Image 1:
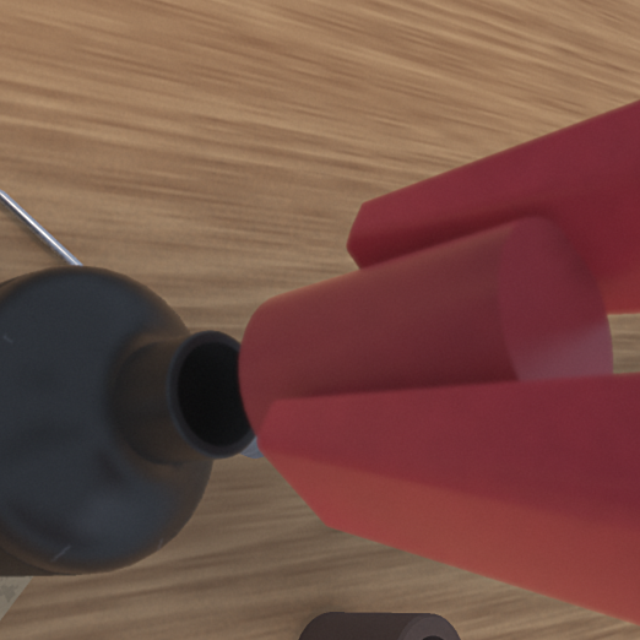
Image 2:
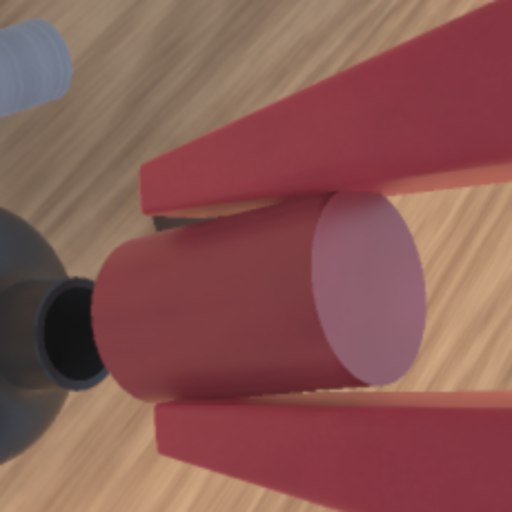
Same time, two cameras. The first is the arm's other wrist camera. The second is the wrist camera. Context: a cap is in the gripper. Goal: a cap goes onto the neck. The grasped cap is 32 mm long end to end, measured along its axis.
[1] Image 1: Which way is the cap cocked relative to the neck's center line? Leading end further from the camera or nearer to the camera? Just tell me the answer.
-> nearer
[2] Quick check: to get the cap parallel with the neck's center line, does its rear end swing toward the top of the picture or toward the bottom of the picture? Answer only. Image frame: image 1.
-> down
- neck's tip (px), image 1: (218,393)
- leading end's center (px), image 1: (303,385)
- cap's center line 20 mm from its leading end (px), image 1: (455,349)
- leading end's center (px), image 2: (152,320)
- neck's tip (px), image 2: (80,333)
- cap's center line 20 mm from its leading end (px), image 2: (282,299)
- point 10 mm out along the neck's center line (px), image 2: (133,333)
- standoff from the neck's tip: 11 mm
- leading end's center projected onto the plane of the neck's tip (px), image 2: (94,321)
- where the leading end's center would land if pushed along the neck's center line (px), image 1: (237,397)
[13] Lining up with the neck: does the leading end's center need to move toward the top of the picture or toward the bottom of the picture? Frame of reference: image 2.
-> down
